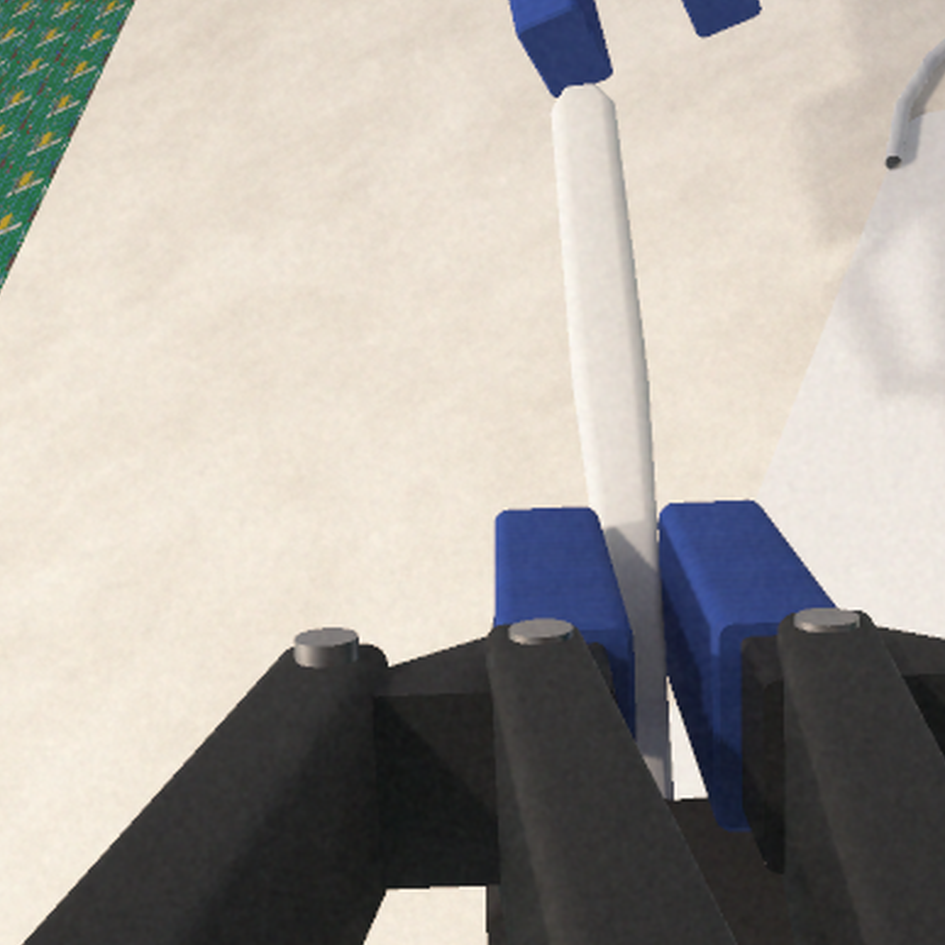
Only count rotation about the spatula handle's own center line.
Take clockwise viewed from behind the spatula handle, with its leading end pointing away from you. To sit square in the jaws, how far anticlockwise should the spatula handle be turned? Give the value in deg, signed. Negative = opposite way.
-6
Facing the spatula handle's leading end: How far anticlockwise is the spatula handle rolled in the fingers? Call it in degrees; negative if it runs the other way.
-6
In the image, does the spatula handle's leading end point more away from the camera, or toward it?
away
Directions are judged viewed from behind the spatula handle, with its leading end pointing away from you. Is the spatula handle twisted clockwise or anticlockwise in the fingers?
anticlockwise
